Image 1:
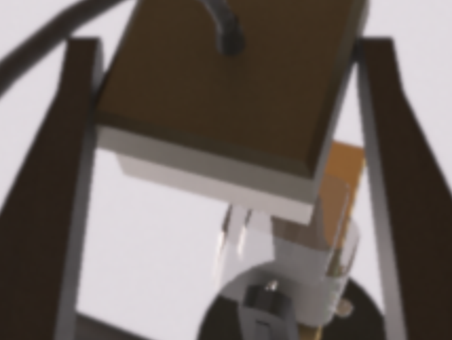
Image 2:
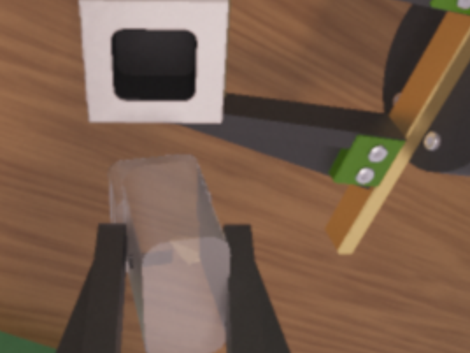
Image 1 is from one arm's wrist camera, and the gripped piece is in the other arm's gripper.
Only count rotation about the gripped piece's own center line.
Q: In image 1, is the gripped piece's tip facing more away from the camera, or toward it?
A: Toward
